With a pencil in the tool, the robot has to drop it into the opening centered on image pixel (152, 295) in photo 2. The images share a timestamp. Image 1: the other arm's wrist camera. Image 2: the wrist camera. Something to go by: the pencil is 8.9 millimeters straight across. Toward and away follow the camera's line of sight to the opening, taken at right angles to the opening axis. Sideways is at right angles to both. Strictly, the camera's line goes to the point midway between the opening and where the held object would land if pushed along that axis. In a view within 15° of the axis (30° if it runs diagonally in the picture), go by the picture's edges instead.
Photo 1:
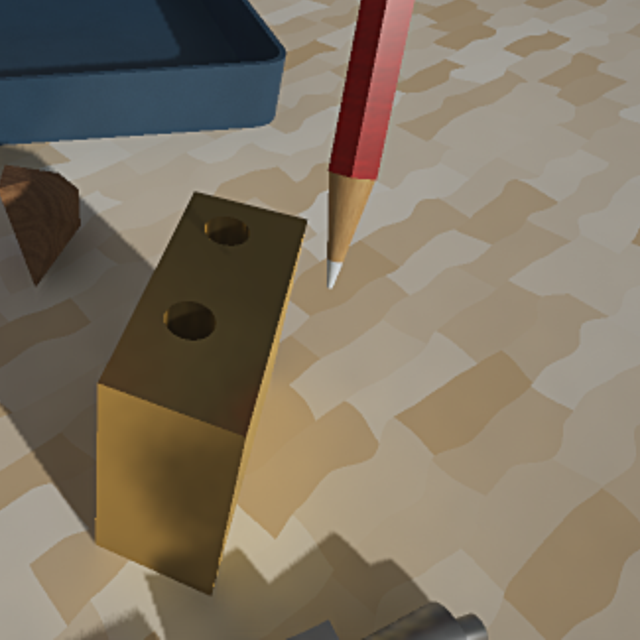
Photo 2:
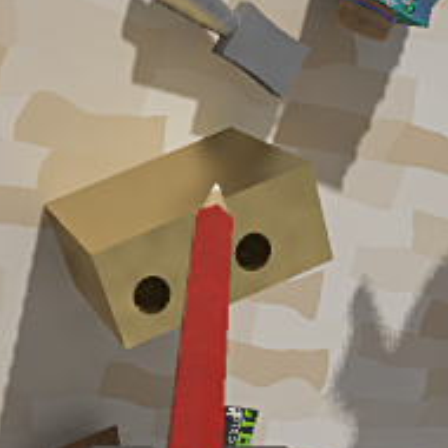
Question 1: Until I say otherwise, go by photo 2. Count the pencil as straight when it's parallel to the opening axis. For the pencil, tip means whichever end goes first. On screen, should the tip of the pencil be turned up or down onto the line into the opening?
down

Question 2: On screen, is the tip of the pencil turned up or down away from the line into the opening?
up

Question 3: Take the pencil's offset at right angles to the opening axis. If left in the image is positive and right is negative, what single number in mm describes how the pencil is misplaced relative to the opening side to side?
-12.4 mm

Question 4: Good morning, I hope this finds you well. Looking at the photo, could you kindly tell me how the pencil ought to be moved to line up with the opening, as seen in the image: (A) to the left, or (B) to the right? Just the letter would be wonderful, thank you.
A

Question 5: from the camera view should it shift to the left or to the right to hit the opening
to the left

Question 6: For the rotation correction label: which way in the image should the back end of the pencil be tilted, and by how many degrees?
Right, 21°

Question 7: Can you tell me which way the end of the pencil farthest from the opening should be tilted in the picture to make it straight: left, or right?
Right

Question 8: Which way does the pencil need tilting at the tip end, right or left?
Left

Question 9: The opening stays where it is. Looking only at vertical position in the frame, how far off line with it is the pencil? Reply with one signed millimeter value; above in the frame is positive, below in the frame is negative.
+27.1 mm

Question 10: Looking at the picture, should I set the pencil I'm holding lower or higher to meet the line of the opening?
lower

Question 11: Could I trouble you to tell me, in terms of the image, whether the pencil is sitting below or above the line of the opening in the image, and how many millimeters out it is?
Above, 27.1 mm
